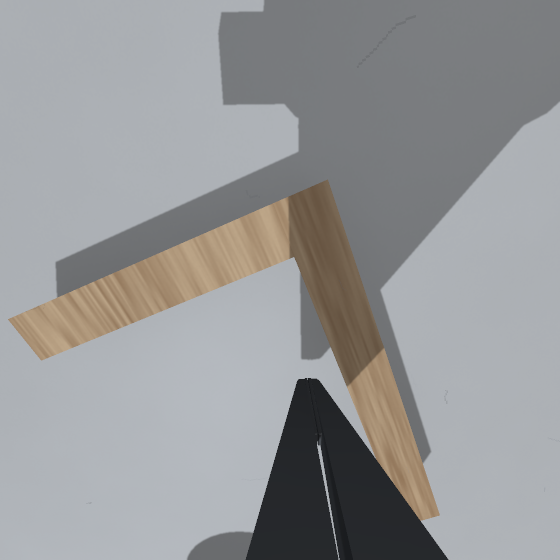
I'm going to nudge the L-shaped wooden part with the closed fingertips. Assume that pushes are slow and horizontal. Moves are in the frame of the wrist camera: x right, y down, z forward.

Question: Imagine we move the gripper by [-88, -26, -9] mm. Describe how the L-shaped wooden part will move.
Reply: It slides, and turns clockwise by about 10° (seen from above).

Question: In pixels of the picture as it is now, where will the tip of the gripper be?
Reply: [38, 313]

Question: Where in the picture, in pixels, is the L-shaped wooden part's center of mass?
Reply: [293, 342]

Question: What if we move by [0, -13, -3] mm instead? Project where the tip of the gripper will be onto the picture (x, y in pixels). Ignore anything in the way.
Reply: [308, 349]
